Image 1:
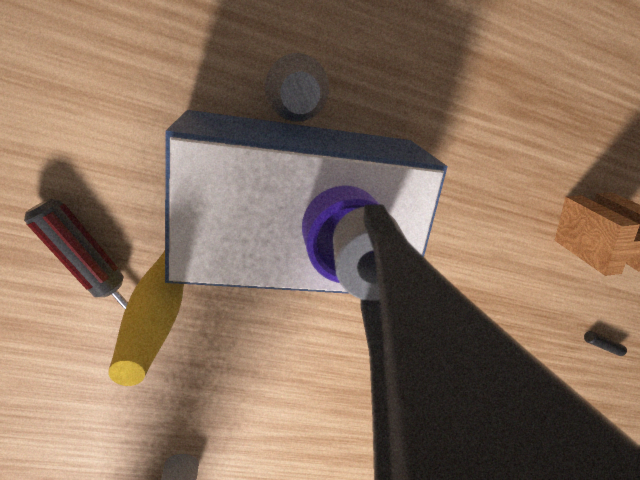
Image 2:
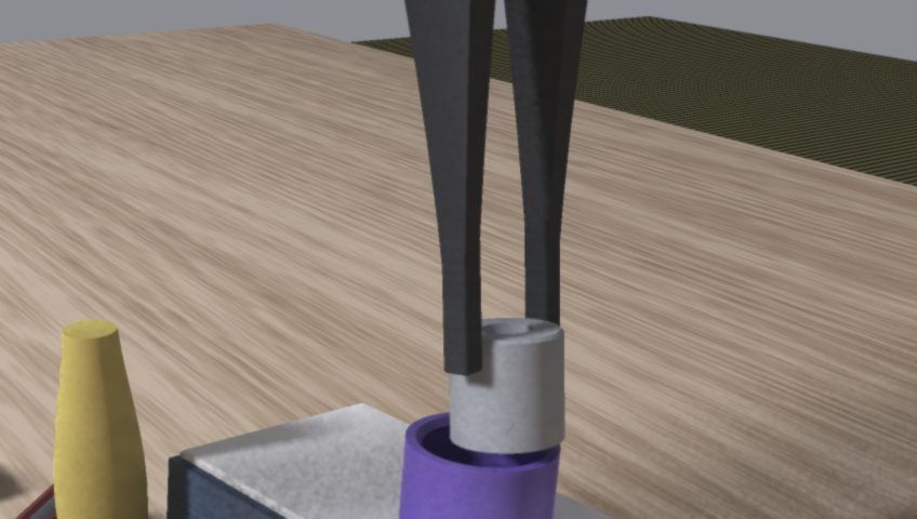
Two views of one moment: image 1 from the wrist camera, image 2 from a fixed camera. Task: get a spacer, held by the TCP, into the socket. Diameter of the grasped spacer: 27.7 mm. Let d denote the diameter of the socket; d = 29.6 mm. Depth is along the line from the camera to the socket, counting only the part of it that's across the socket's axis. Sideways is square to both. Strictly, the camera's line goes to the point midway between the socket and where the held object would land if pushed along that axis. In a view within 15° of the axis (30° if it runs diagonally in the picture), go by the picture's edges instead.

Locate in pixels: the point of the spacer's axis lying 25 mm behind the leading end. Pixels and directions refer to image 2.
(506, 335)
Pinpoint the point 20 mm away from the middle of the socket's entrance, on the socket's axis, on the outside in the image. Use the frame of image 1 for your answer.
(364, 264)
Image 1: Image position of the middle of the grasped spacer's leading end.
(366, 239)
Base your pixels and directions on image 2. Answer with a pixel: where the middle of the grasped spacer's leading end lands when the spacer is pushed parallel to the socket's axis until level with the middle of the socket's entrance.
(506, 444)
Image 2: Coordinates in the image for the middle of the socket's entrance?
(482, 440)
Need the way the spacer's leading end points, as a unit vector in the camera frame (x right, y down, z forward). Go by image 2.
[0.02, 0.99, 0.15]
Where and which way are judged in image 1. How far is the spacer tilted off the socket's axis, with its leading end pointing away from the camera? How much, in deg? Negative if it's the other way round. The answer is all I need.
5
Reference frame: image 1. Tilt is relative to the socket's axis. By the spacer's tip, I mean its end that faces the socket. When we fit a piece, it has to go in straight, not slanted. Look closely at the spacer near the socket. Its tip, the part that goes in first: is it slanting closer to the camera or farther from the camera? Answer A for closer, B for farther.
B
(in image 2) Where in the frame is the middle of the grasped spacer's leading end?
(507, 436)
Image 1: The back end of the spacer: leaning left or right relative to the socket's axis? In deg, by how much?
Left, 6°
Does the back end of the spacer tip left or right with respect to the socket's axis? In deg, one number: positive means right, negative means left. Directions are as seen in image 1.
-6
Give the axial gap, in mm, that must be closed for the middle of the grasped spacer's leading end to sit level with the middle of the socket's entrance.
2 mm
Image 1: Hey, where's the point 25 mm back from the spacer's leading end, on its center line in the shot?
(375, 265)
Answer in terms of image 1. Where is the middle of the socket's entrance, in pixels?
(352, 243)
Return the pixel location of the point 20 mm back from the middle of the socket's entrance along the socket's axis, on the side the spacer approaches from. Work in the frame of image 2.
(490, 362)
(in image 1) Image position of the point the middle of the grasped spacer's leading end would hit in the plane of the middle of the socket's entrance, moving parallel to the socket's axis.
(365, 237)
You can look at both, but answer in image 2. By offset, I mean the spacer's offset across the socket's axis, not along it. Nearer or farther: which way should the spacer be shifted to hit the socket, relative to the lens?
Farther
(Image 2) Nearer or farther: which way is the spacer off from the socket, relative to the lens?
Nearer
